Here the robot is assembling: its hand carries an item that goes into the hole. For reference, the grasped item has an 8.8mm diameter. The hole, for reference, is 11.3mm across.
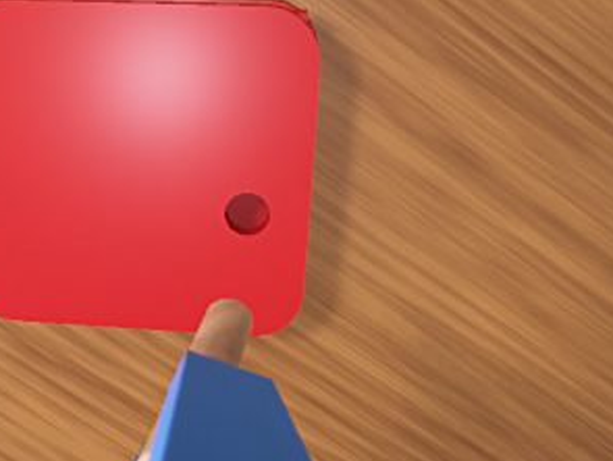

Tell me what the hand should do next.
Tilt the item's back end 6 degrees right and 4 degrees toward the camera, pivoting on its tip. Then push it straight in.
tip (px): [229, 320]
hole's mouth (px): [247, 214]
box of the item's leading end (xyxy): [206, 298, 252, 340]
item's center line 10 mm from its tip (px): [218, 347]
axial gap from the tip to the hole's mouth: 63.3 mm
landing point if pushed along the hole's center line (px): [246, 212]
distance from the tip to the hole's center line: 0.7 mm
